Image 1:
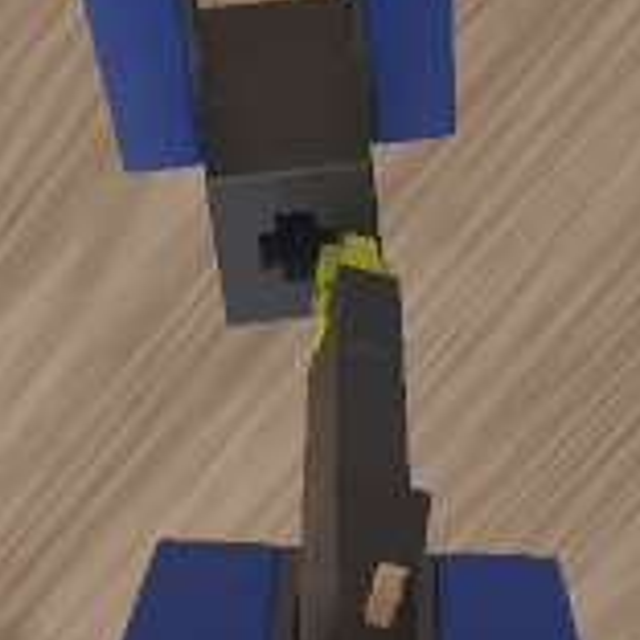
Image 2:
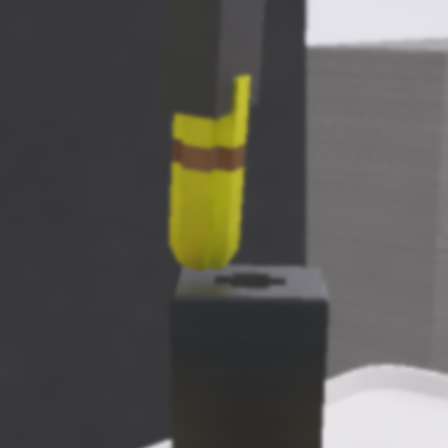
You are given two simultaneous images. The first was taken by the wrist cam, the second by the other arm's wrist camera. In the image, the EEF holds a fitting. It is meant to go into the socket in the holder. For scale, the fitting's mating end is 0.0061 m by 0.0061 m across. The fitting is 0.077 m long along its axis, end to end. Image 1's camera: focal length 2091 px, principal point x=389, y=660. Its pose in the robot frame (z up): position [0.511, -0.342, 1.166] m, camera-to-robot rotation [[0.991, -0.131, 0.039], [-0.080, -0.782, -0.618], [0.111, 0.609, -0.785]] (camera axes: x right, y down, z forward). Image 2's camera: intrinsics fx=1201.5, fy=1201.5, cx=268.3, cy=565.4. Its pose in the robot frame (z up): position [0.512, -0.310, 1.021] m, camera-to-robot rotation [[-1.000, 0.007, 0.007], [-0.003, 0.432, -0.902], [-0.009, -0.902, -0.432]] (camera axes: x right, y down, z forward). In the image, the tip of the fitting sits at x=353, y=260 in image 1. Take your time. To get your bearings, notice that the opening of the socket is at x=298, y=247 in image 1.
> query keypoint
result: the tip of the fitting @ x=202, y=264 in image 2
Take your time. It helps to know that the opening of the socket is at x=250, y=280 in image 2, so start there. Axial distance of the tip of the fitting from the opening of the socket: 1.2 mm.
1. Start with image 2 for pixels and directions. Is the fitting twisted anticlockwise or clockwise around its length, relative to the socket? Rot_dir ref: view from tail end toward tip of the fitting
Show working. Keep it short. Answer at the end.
Across its tip, its midline runs from x=183, y=260 to x=222, y=268
Matched to the socket, that would run from x=181, y=262 to x=224, y=265
So it's rolled about 21° clockwise
So: clockwise

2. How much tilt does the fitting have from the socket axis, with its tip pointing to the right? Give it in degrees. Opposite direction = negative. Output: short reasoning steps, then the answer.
Tip at x=202, y=264
20 mm back along its center line: x=214, y=46
If it were straight, that would be at x=203, y=43
The difference has a component of 11.5 px to the right
At about 11.03 px/mm, that's 11.5 / 11.03 = 1.0 mm
Its tail end leans asin(1.0 / 20) = 3° that way, so its tip points to the left
So: -3

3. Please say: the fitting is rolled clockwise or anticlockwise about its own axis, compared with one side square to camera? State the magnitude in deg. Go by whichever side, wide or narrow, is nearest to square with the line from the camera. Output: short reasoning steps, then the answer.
Across its tip, its midline runs from x=183, y=260 to x=222, y=268
Square to the camera, that would run from x=181, y=262 to x=224, y=265
So it's rolled about 22° clockwise
So: clockwise, 22°

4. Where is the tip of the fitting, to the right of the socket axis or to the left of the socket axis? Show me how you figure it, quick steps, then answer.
Tip at x=202, y=264, socket at x=250, y=280
Gap along the axis ≈ 1.2 mm
Pushed straight in, it lands at x=202, y=276
Its miss has a component of 47.6 px to the left
Scale that way ≈ 10.14 px/mm
Offset = 47.6 / 10.14 = 4.7 mm
So: left

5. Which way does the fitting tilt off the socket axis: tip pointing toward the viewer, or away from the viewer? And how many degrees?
away, 6°

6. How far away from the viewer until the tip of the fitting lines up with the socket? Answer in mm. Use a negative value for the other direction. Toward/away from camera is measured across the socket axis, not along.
-1.3

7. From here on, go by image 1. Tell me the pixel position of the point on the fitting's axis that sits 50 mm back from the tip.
x=353, y=533

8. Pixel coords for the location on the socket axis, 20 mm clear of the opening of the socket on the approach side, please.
x=309, y=359

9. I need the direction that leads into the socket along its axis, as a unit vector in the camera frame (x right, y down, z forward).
[-0.08, -0.62, 0.78]

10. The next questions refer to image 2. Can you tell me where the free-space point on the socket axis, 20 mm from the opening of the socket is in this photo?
x=254, y=59

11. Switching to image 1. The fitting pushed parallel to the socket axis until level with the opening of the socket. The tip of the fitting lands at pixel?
x=352, y=253

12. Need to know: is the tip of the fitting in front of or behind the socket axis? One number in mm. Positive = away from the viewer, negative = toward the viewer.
1.2

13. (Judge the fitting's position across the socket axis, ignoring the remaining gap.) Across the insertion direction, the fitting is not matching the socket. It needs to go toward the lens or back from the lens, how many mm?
Toward the lens, 1.2 mm.
